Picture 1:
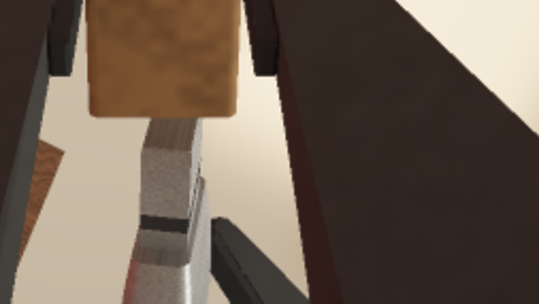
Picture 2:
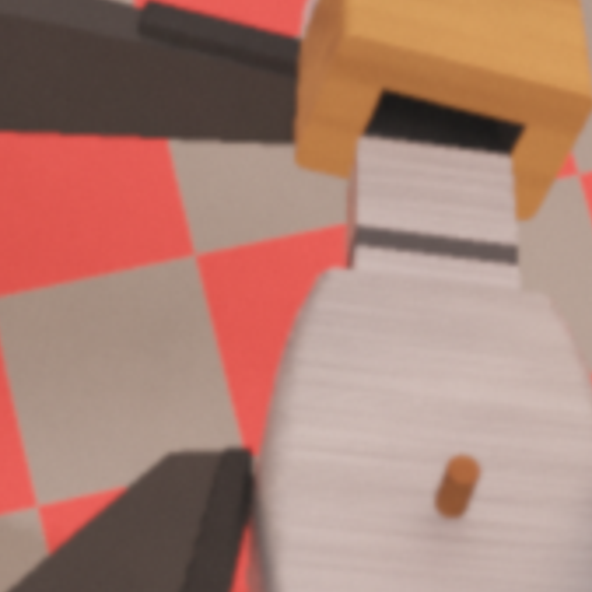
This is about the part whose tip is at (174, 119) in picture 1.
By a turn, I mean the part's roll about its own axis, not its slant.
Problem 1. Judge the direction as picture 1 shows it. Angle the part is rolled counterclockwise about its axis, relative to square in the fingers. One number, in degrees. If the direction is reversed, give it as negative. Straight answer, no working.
+12

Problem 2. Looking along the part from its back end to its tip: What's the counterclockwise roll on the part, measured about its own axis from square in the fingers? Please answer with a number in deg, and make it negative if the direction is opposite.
-12

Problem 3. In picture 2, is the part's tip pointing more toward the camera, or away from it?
away

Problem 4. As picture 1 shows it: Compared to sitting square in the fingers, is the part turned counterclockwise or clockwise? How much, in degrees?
counterclockwise, 12 deg

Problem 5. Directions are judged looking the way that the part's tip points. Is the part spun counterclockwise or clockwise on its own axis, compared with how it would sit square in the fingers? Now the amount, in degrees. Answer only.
clockwise, 12 deg
